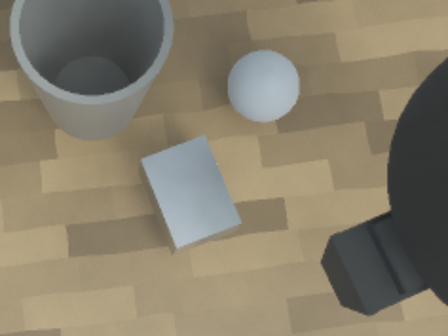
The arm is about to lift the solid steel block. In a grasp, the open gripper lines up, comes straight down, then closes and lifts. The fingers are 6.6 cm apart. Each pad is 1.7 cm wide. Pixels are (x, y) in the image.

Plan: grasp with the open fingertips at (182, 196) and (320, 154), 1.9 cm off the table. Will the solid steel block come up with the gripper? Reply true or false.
false
